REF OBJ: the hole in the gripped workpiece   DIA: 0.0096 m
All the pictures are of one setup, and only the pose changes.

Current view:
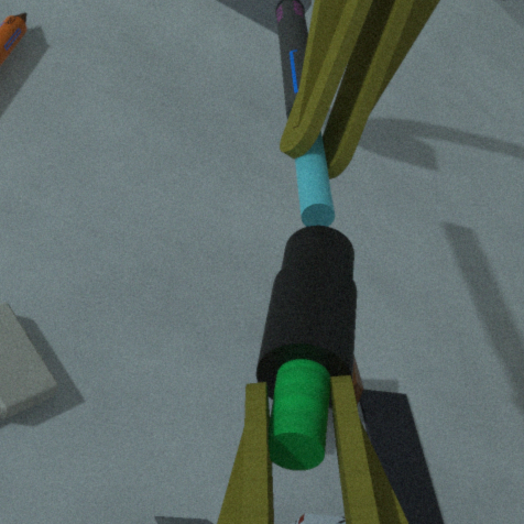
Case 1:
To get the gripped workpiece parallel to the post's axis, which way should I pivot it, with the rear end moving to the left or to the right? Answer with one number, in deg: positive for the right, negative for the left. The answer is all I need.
9
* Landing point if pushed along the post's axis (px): (315,223)

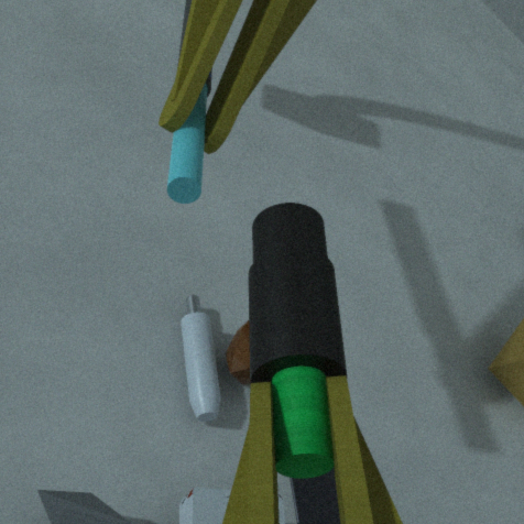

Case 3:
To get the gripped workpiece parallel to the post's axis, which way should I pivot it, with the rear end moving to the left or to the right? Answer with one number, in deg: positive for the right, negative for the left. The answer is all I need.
0
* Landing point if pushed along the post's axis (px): (284,183)

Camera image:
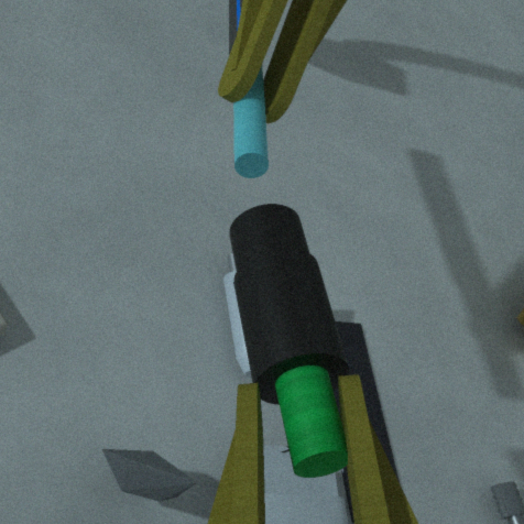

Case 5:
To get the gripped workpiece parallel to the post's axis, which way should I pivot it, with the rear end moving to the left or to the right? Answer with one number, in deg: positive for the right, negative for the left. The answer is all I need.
-8
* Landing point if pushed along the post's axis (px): (261,169)

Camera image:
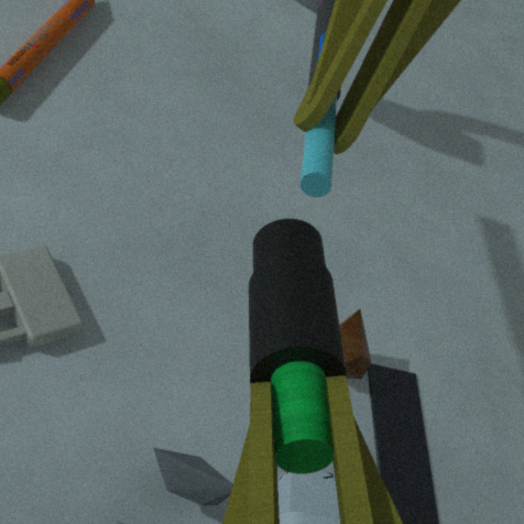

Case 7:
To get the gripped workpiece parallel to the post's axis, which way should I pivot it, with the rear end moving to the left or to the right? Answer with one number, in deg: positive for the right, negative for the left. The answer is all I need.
-8
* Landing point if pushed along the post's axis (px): (296,174)

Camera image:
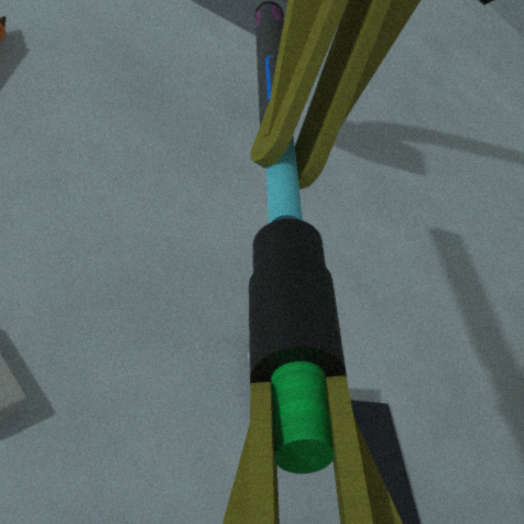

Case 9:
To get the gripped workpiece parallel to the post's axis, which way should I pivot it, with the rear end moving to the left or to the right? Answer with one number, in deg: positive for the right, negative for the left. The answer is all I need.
0
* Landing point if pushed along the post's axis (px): (286,228)

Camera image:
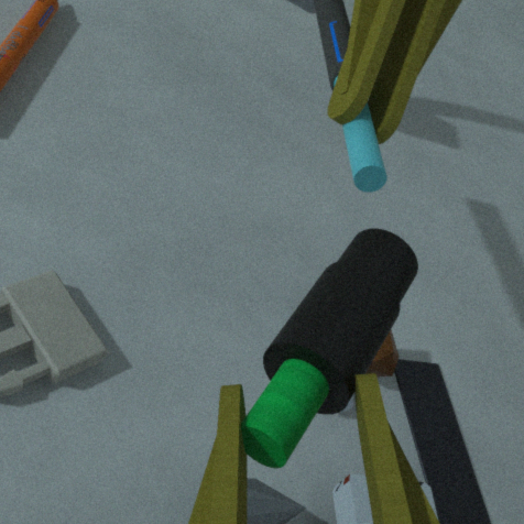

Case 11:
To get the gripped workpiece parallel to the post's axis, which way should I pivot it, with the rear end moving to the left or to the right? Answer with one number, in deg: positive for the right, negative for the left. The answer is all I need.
31
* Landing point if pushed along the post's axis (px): (369,191)

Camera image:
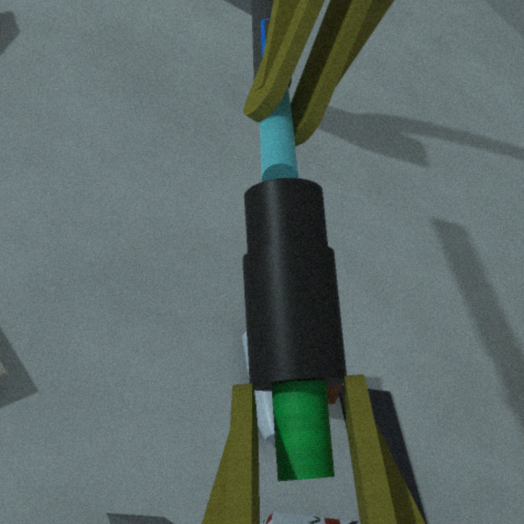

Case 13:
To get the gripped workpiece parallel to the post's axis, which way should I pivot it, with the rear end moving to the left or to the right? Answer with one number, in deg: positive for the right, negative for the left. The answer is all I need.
0
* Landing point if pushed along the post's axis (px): (280,160)

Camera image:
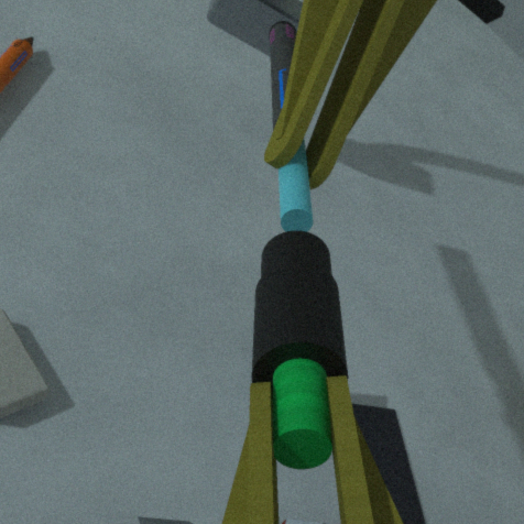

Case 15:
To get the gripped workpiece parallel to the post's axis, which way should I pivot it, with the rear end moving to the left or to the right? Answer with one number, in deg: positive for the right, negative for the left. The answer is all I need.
1
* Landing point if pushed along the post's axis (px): (293,218)
